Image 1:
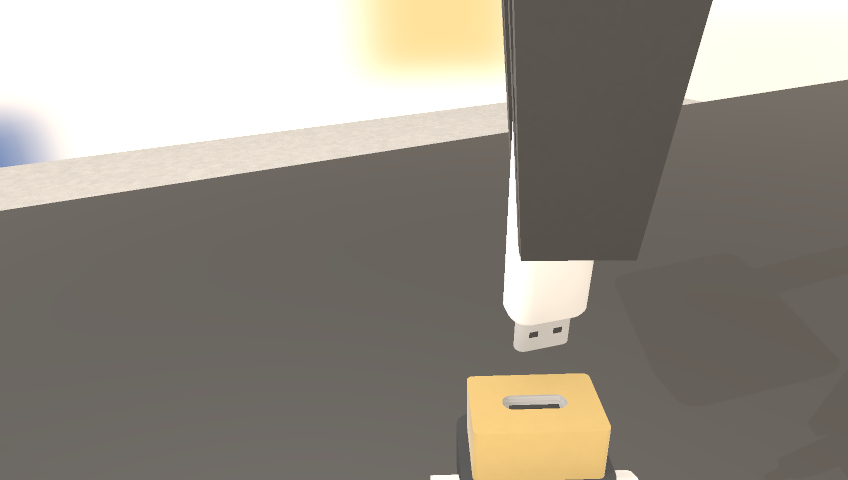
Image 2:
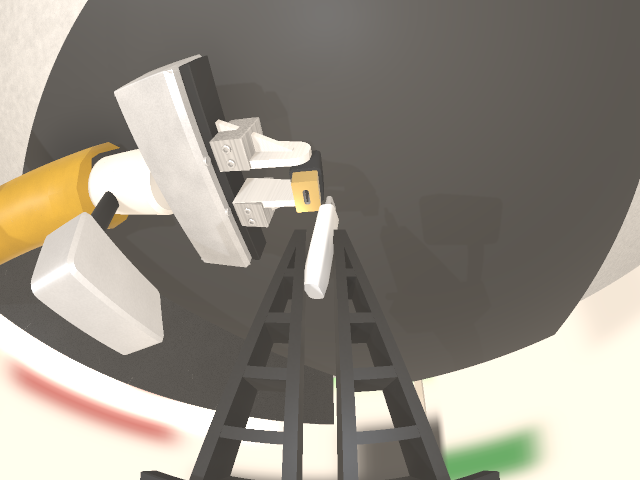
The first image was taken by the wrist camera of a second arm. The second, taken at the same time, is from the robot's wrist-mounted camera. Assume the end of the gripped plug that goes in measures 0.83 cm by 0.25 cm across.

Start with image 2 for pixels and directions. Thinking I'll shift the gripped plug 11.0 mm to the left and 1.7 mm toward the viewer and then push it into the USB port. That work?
No. Swing the gripped plug's back end 9 deg to the right, pivoting on its tip. Twist it 12 deg clockwise, as seen from its back end. Then make that move, and slide it straight in.

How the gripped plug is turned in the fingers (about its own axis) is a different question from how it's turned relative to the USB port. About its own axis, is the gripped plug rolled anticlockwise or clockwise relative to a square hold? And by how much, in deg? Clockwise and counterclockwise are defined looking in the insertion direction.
anticlockwise, 18 deg
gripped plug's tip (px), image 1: [540, 343]
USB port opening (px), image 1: [534, 401]
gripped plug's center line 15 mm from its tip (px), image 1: [549, 261]
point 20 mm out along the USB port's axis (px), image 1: [543, 267]
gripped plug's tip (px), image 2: [331, 202]
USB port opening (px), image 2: [306, 197]
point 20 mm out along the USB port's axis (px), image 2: [304, 229]
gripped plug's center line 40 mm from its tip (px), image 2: [316, 278]
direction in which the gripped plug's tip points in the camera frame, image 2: [0.16, -0.74, 0.65]
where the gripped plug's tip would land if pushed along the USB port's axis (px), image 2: [331, 200]
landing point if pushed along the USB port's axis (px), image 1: [539, 353]

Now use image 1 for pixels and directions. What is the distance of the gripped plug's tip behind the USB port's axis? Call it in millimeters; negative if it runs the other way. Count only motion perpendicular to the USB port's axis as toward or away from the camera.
11.1

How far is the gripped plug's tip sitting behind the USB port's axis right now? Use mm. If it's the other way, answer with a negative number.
11.1
